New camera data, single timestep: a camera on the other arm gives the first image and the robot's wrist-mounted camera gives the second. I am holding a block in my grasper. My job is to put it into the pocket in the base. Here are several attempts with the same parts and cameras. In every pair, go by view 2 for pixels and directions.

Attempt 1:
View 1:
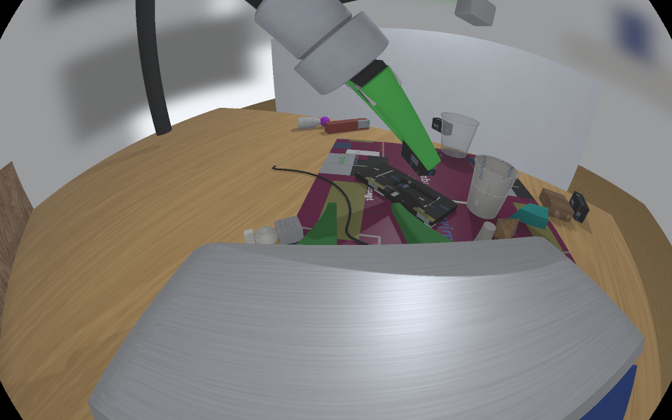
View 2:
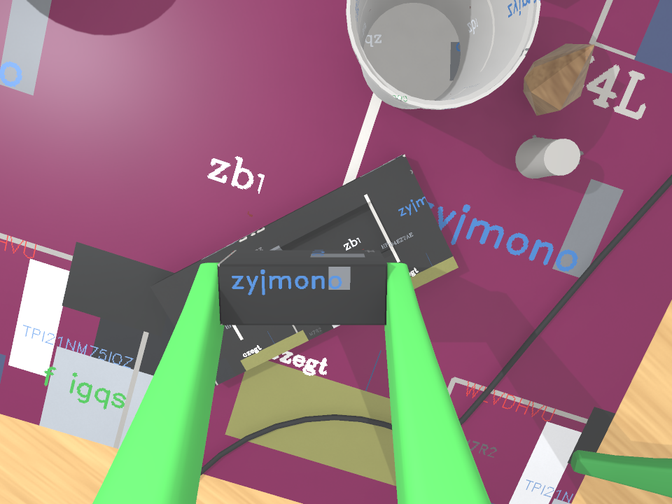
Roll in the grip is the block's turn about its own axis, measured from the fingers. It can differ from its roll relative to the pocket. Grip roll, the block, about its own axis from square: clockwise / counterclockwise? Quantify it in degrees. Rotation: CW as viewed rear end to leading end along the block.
0°
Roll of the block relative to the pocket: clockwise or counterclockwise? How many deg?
clockwise, 27°
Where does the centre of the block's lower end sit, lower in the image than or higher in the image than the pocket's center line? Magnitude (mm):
lower, 1 mm
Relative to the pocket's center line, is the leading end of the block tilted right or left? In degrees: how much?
left, 1°
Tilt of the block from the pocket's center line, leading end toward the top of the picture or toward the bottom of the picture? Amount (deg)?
0°
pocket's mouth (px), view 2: (324, 256)
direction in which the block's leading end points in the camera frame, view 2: [0.00, -0.19, 0.98]

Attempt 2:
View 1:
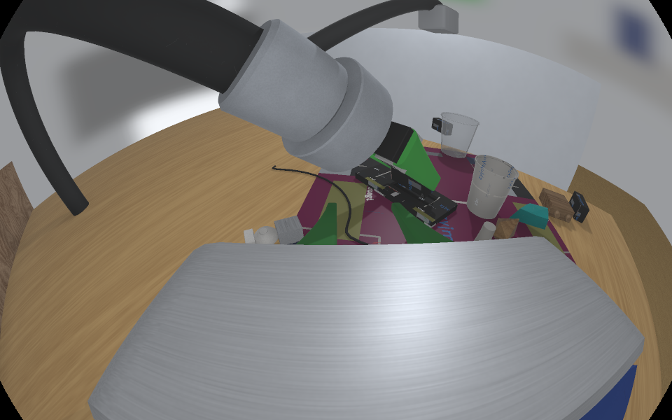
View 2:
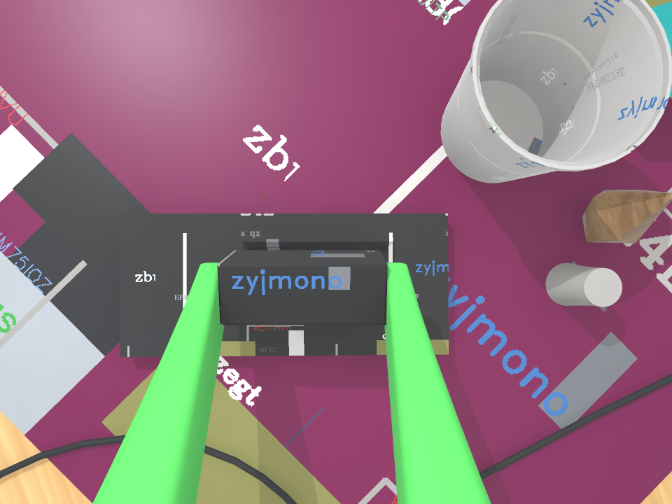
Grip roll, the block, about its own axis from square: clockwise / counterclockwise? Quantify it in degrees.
0°
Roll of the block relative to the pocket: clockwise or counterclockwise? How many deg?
0°
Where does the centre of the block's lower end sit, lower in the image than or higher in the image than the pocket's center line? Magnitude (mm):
0 mm
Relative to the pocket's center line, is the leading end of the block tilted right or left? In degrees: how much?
right, 1°
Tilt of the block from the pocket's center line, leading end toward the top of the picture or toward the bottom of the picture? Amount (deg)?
up, 11°
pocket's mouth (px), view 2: (319, 274)
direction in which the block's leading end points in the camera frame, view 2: [0.00, -0.19, 0.98]

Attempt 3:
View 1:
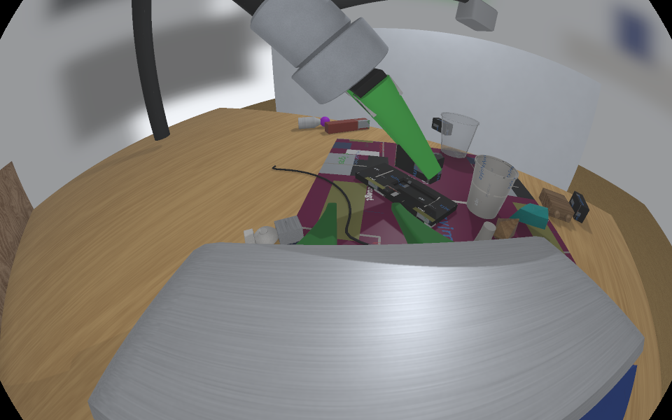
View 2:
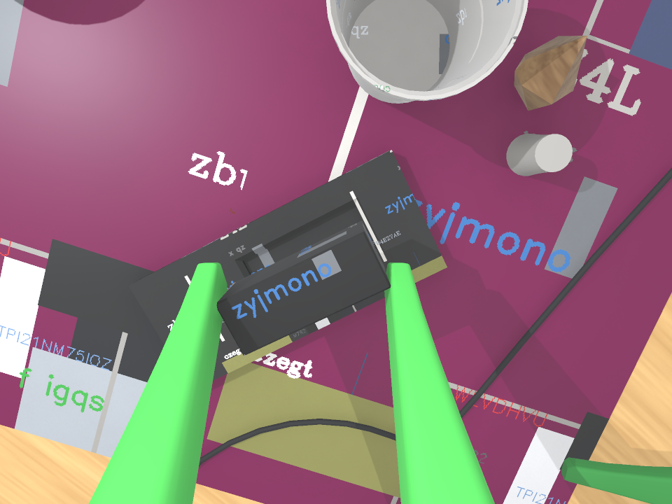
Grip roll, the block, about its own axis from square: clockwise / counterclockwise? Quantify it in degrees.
counterclockwise, 26°
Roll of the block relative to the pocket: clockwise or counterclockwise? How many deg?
clockwise, 1°
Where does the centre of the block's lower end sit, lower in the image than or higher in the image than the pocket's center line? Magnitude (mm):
lower, 3 mm
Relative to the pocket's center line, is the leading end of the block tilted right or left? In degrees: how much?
right, 1°
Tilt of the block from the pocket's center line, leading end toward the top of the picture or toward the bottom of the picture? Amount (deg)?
up, 1°
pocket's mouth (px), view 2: (309, 255)
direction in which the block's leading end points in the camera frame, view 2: [0.03, -0.20, 0.98]

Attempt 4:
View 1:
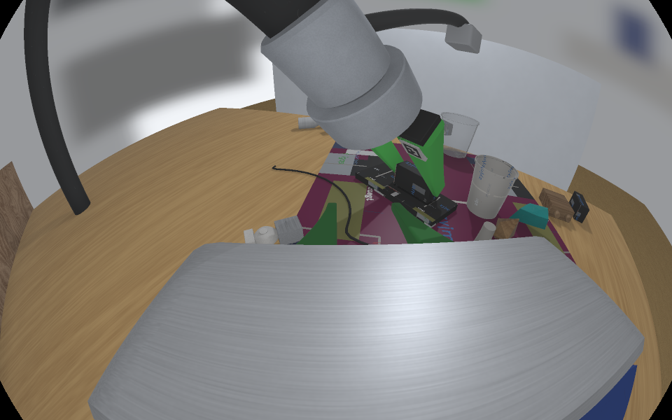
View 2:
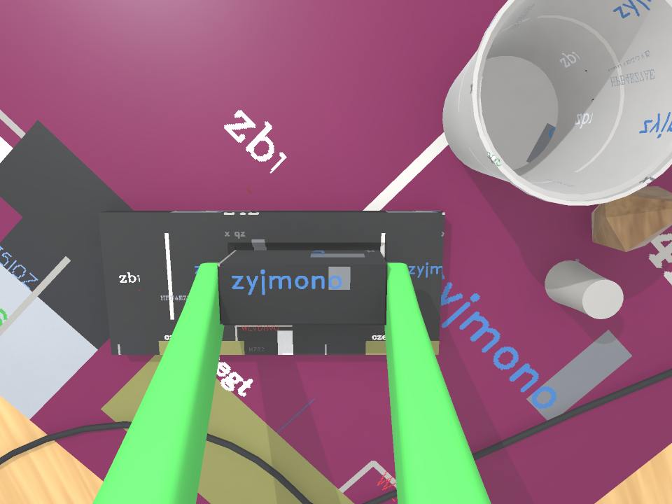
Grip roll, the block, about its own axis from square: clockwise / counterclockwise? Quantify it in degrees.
0°
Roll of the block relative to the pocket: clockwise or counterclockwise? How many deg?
0°
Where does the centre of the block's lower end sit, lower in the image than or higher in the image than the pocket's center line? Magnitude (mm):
0 mm
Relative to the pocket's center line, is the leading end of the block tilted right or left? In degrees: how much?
0°
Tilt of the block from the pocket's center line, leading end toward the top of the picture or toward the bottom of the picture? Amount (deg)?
0°
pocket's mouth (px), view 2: (307, 275)
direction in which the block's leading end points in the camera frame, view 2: [0.00, -0.19, 0.98]

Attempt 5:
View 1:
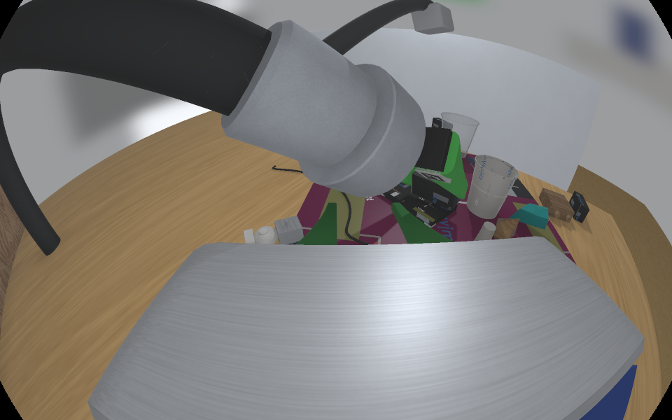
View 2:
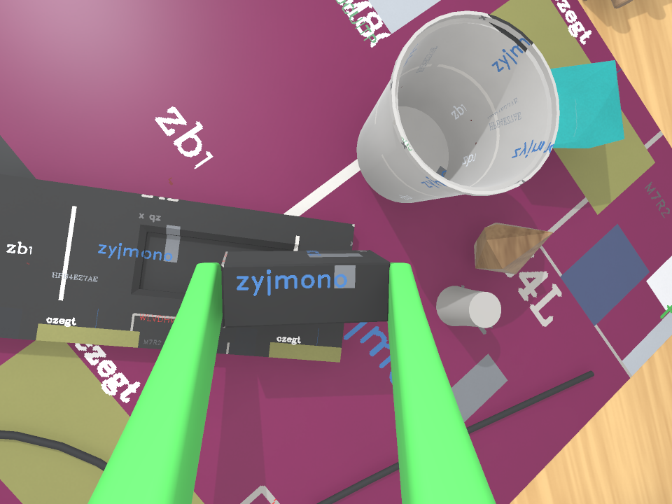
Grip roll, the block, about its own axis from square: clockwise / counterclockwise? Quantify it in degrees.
clockwise, 1°
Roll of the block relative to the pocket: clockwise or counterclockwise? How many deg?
counterclockwise, 8°
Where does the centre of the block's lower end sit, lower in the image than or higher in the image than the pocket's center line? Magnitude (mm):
lower, 3 mm
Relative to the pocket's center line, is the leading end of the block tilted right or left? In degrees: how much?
right, 3°
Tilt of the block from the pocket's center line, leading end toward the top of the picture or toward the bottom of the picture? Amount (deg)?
up, 12°
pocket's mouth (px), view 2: (219, 268)
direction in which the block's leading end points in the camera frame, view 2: [-0.17, -0.17, 0.97]
